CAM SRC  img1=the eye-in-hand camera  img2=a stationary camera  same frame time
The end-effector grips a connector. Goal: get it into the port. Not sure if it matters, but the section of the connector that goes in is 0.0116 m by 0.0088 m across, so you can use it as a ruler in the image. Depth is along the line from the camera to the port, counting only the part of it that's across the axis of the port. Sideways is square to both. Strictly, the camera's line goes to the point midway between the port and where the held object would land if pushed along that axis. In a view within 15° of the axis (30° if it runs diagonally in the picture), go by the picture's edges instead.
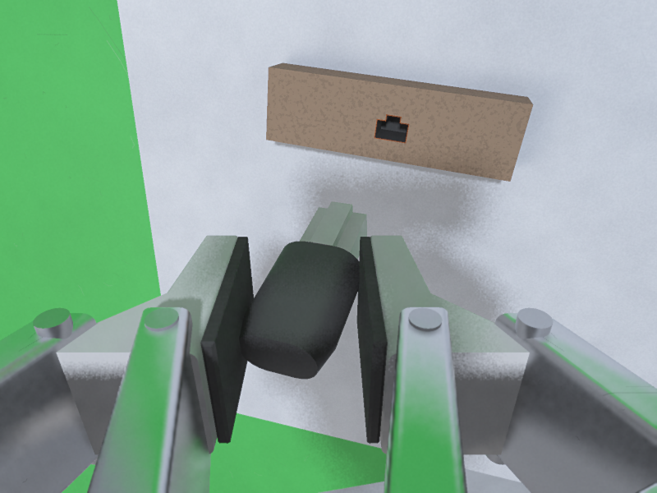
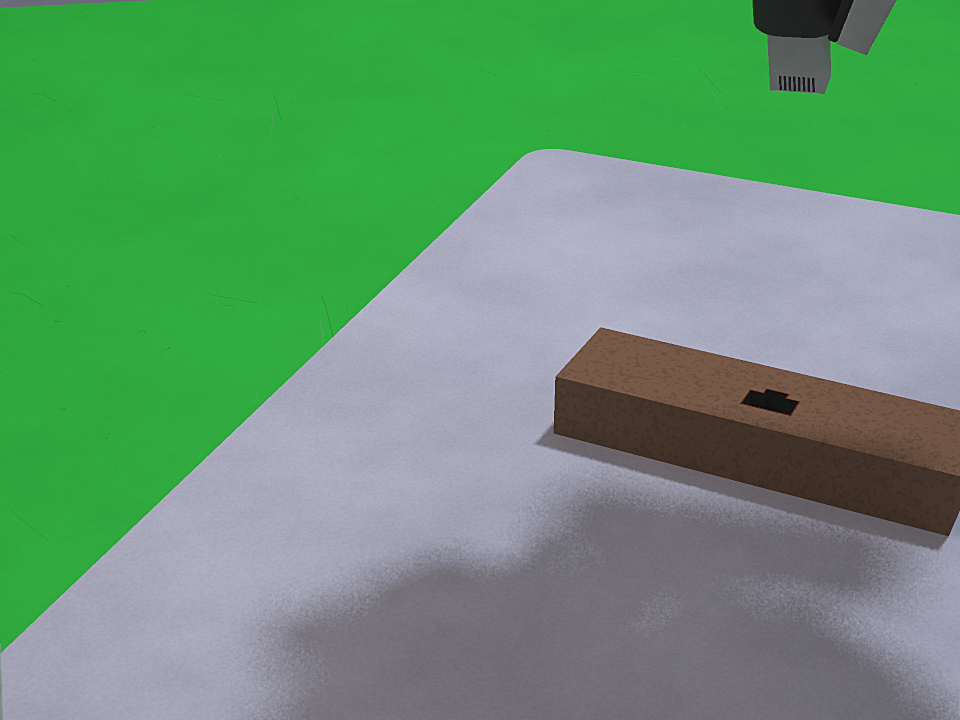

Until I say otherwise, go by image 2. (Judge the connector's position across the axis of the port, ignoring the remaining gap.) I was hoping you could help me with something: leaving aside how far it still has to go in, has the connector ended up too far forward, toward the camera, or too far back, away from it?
forward

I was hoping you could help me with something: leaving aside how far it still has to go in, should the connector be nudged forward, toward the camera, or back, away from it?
back

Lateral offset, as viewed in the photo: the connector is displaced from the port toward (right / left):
Left

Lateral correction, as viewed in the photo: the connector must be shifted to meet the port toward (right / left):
Right

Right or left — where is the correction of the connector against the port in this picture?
Right

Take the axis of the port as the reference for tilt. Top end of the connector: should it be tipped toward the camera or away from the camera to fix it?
away

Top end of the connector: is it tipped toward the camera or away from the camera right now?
toward

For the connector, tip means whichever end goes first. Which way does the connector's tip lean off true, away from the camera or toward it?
Away

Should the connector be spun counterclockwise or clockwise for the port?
Clockwise

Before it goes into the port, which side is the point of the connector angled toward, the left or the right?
It's angled toward the right.
